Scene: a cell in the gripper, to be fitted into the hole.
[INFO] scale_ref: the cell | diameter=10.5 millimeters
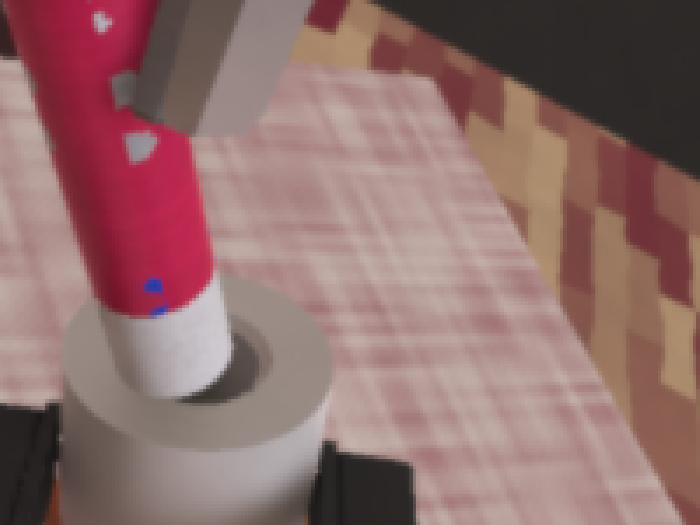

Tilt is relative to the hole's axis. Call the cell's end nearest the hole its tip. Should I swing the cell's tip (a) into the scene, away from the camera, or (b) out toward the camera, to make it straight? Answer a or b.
b
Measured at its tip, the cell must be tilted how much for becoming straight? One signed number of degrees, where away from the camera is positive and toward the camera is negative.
-8.4°
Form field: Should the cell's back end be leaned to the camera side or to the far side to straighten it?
The back end should be leaned 8.4° to the far side.
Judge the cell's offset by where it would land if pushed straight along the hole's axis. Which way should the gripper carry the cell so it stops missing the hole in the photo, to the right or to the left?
It should carry it to the right.
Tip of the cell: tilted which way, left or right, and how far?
12.6° to the right
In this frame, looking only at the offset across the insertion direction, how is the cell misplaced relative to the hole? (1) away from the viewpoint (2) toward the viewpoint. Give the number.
2
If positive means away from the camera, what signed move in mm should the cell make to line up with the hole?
+5.0 mm
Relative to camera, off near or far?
Near
